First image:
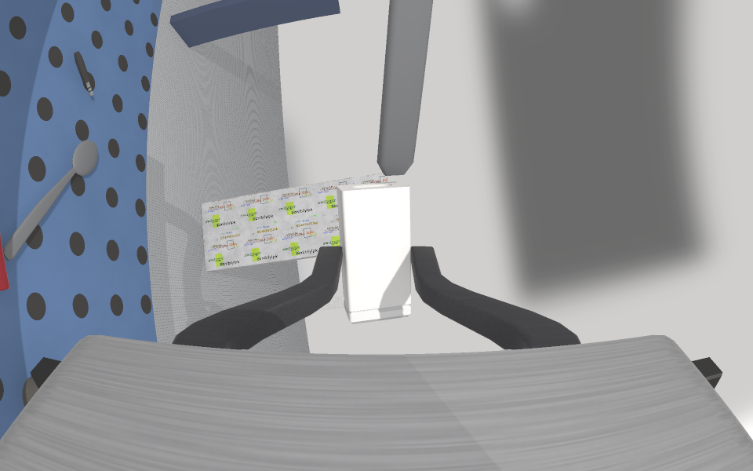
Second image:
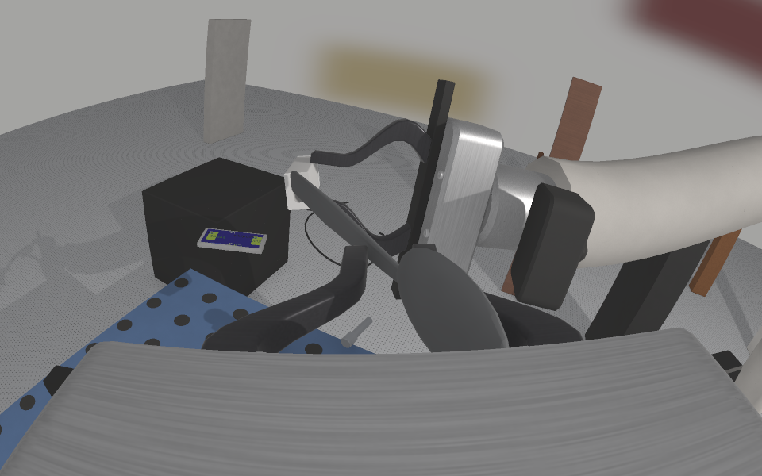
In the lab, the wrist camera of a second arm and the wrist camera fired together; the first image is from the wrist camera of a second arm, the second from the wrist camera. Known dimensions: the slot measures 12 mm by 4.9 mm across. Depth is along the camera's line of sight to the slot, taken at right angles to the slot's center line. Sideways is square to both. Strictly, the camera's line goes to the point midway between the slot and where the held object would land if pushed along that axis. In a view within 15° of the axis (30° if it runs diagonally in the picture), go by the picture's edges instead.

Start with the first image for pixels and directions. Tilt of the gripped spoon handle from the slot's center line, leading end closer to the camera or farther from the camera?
farther
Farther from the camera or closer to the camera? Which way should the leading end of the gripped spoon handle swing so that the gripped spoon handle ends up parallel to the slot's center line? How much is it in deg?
closer, 24°
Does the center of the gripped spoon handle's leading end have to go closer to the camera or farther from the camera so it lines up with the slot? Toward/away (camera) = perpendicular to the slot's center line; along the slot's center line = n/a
closer
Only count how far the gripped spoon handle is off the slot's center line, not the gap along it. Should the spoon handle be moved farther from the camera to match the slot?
No
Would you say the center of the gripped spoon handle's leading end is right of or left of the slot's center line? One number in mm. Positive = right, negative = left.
7
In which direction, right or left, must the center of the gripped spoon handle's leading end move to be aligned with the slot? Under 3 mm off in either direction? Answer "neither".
left
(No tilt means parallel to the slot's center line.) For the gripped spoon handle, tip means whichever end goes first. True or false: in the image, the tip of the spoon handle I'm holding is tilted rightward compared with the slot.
False
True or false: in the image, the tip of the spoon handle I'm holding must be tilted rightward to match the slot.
True
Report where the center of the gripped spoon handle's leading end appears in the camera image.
(394, 173)
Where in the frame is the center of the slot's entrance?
(372, 185)
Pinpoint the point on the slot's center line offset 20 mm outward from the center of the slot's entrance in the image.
(369, 117)
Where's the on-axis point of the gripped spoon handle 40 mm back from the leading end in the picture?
(407, 39)
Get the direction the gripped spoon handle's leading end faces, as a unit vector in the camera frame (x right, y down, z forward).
[-0.07, 0.78, 0.62]
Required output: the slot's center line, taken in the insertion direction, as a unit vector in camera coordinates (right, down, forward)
[0.04, 0.97, 0.26]
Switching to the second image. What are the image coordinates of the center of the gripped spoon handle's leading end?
(292, 179)
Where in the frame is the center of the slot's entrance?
(297, 191)
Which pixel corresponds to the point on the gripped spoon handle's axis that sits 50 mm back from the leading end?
(325, 209)
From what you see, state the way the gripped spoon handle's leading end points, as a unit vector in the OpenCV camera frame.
[-0.44, -0.35, 0.82]
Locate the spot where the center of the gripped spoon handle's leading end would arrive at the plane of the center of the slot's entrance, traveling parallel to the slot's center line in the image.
(293, 178)
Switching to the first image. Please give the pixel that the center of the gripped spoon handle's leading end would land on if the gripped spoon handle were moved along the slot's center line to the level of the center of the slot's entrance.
(394, 183)
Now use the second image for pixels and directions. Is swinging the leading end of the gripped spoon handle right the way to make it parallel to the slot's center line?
yes
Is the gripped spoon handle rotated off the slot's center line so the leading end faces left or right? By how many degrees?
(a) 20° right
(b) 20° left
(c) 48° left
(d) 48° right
b
